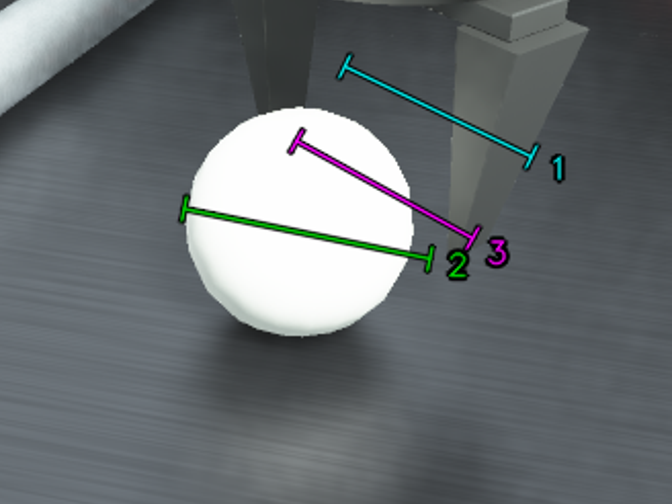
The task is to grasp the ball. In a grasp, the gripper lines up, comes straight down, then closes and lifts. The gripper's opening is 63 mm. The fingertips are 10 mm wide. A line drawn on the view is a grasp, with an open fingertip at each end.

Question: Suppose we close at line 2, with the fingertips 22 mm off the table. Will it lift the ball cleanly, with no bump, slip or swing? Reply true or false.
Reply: true
